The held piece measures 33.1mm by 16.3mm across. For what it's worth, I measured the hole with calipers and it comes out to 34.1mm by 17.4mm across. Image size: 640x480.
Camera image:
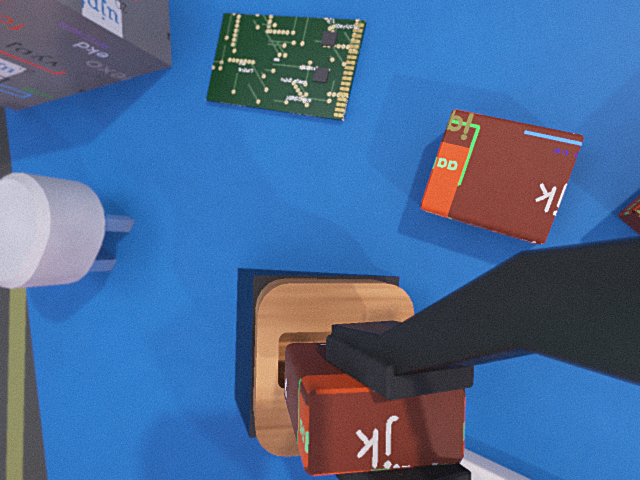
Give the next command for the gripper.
It's lined up and straight, so guide it straight in.
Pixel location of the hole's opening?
(332, 359)
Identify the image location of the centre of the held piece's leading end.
(342, 370)
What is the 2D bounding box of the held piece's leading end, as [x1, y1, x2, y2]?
[286, 342, 396, 399]
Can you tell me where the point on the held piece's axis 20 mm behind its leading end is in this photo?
(362, 396)
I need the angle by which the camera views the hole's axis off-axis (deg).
20
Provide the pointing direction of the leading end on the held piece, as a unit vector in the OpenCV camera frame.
[-0.19, 0.00, 0.98]
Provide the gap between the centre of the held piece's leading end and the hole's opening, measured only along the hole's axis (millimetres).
12.8
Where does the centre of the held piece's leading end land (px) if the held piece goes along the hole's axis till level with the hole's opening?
(332, 357)
